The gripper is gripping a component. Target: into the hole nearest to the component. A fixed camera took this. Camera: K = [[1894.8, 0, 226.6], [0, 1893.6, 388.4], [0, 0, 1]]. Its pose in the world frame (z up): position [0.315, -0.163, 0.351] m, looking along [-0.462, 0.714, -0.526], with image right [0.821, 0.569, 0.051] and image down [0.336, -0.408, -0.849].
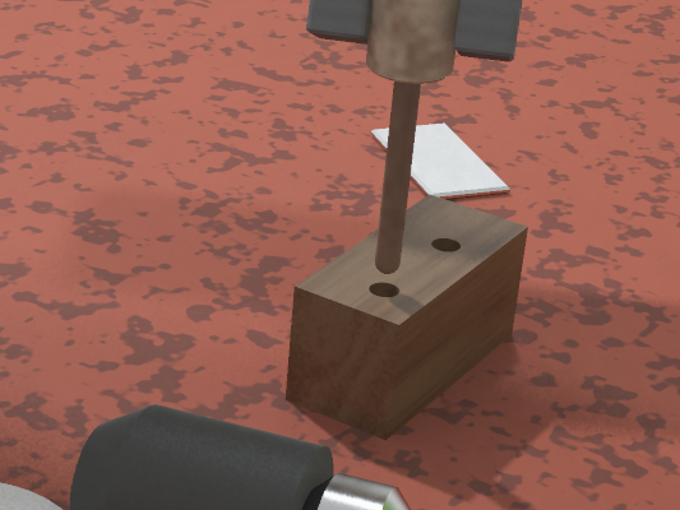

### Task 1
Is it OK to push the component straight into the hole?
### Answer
Yes. It's lined up and straight, so push it straight in.

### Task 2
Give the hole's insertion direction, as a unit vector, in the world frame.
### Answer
[0.00, 0.00, -1.00]

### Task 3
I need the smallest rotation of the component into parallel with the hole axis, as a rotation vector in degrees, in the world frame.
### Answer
[0, 0, 0]

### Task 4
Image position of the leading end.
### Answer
[386, 272]

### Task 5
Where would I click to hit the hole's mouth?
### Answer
[384, 289]

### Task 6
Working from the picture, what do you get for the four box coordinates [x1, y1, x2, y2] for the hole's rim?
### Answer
[369, 282, 399, 297]

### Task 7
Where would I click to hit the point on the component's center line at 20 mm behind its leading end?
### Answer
[398, 160]

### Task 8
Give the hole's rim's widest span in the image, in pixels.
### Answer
31

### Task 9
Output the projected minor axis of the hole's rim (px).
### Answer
15

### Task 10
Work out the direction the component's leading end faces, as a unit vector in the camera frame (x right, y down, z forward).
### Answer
[-0.05, 0.85, 0.53]

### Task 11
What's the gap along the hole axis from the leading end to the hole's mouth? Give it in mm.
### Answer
3.1 mm

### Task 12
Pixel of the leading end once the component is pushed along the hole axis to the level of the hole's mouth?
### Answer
[384, 289]
